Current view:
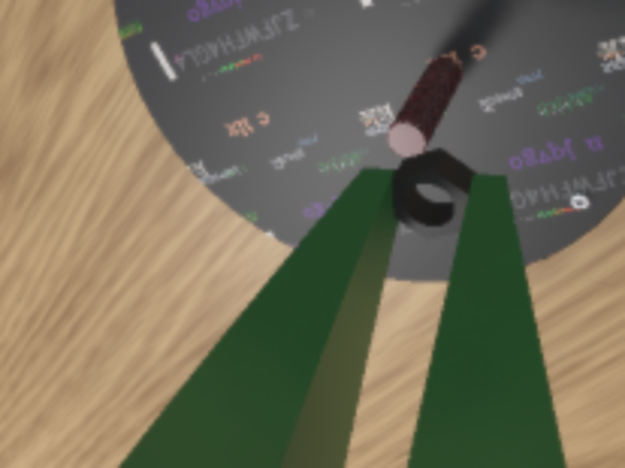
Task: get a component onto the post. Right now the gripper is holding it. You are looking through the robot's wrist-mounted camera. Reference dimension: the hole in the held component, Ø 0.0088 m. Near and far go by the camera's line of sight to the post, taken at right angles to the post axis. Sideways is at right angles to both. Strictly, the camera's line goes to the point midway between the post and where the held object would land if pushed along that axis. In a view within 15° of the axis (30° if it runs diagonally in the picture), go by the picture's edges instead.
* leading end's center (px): (438, 182)
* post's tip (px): (406, 140)
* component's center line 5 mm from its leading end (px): (431, 199)
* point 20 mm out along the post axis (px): (370, 204)
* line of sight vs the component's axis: 38°
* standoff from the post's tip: 12 mm
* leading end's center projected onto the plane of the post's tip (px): (456, 146)
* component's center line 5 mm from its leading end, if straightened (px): (430, 199)
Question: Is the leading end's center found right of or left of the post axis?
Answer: right
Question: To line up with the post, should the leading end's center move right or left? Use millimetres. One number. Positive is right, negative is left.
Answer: -9
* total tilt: 2°
